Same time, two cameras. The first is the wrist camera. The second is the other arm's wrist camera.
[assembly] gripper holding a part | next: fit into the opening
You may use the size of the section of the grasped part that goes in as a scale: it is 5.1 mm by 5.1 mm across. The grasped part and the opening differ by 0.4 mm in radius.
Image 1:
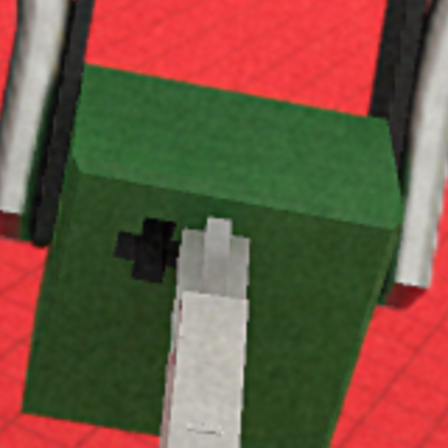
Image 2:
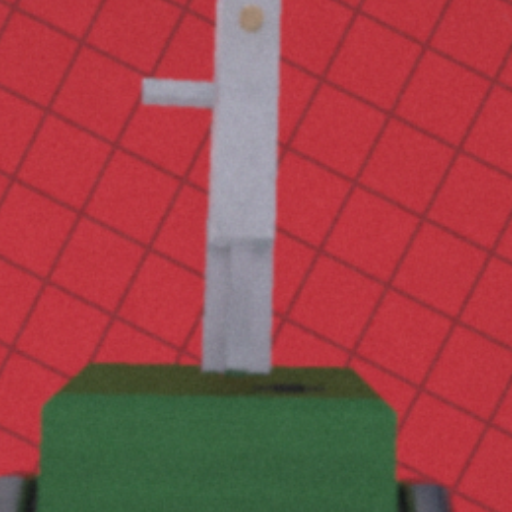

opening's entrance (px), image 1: (153, 250)
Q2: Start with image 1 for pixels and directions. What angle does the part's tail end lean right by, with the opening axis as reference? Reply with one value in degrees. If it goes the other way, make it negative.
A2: -3
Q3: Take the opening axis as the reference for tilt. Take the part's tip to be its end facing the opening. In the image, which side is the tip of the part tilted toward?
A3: Right
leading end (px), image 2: (235, 372)
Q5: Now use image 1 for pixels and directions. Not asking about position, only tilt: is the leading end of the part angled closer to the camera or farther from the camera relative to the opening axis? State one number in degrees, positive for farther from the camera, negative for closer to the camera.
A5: -12
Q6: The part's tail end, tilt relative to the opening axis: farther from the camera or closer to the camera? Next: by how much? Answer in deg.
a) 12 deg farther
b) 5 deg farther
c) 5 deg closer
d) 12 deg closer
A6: a
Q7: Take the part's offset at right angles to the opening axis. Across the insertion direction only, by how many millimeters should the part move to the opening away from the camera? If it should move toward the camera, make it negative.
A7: +2 mm
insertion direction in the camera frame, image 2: [-0.02, 1.00, -0.08]
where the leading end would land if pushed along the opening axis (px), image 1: (214, 230)
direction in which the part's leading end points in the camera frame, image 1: [0.07, -0.68, 0.73]
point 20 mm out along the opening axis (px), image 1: (145, 415)
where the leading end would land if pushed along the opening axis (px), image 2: (234, 391)
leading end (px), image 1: (214, 240)
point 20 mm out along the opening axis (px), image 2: (293, 131)
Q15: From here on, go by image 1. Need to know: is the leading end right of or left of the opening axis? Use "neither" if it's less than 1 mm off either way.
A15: right
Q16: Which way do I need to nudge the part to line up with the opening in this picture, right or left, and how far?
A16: Left, 5 mm
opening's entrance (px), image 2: (289, 388)
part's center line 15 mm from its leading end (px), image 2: (241, 180)
